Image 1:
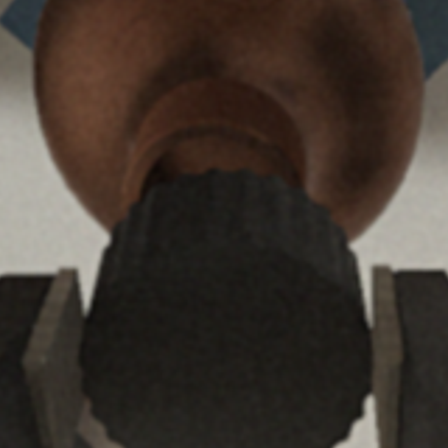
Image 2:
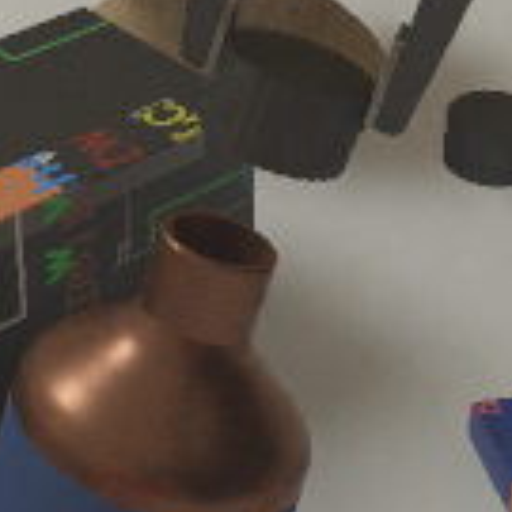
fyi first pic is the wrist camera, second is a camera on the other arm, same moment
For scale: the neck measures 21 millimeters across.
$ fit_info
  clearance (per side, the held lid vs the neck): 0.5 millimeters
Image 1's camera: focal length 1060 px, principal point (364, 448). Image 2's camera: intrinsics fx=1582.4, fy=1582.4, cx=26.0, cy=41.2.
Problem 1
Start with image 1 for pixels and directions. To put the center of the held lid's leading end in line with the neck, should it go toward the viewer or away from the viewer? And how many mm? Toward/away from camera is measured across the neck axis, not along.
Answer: 0.9 mm away
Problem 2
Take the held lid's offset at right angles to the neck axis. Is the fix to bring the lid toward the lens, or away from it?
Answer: Away from the lens, 0.9 mm.
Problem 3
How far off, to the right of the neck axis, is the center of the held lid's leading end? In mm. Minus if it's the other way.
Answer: +2.8
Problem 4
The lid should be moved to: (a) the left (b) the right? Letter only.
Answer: a
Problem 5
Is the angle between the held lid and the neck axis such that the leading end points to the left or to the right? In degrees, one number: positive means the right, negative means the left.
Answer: -2
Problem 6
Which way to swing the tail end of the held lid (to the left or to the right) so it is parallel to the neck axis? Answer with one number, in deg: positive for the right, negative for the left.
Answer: -2
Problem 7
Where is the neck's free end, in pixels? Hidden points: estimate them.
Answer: (214, 211)
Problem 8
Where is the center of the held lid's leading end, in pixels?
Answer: (231, 292)
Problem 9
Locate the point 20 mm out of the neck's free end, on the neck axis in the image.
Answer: (201, 296)
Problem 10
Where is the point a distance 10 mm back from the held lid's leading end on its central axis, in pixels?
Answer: (230, 345)
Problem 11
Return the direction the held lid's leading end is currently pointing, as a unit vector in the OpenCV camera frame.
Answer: [-0.08, -0.60, 0.80]
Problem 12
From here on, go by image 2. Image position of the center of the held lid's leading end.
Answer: (271, 142)
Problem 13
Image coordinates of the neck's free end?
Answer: (220, 239)
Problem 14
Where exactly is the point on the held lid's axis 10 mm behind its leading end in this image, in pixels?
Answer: (291, 89)
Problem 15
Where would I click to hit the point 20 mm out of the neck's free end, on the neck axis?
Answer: (254, 136)
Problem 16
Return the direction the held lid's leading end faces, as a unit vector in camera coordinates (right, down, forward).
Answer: [-0.28, 0.89, 0.35]
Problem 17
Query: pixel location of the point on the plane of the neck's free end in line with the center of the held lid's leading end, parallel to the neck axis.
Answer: (236, 244)
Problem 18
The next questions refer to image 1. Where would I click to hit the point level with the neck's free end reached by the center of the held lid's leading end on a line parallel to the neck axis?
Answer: (240, 207)
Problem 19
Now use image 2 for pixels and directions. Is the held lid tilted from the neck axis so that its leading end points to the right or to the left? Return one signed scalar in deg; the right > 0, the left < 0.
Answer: -2
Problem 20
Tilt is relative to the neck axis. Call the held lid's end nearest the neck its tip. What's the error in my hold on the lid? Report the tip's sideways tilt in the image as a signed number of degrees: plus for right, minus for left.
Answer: -2°
